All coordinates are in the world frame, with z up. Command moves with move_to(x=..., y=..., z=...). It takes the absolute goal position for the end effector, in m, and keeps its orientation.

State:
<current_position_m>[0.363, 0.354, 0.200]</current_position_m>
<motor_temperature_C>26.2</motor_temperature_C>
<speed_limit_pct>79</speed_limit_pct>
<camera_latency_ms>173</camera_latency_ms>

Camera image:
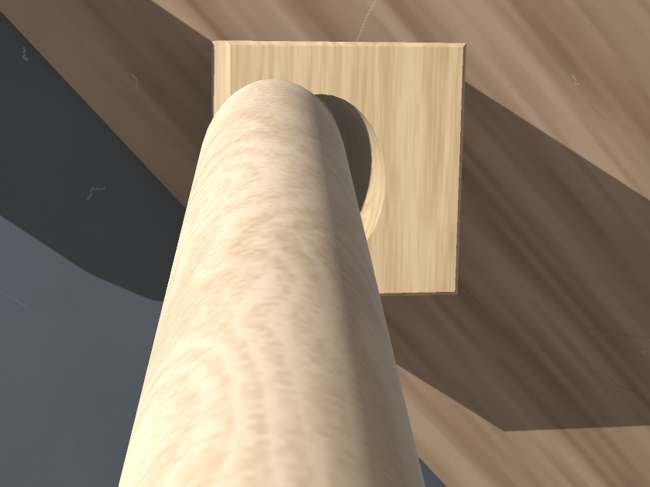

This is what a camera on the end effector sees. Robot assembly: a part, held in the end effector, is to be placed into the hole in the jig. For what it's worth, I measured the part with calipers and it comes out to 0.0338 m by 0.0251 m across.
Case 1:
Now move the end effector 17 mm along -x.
move_to(x=0.346, y=0.354, z=0.200)
